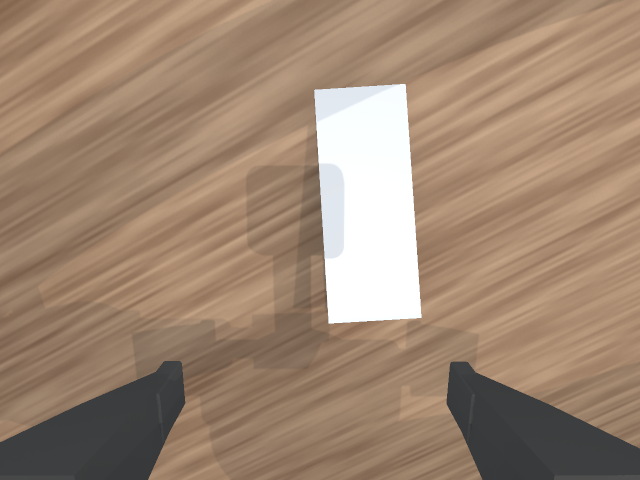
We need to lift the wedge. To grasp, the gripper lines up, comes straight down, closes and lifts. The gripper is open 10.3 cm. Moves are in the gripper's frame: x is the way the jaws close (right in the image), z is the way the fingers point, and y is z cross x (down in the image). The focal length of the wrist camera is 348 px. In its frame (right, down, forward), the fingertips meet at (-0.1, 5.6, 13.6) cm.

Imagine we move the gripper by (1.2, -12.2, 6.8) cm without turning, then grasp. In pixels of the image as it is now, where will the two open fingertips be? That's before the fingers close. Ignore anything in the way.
(239, 86) and (441, 88)

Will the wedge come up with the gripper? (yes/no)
no
